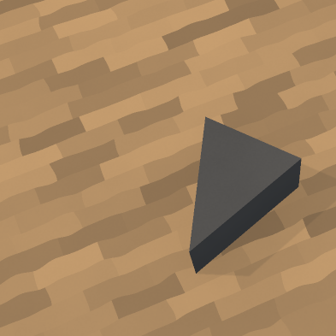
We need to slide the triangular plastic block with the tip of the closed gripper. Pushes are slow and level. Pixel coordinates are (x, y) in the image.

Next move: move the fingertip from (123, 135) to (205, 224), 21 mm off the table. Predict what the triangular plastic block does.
It slides, and turns counterclockwise by about 35° (seen from above).
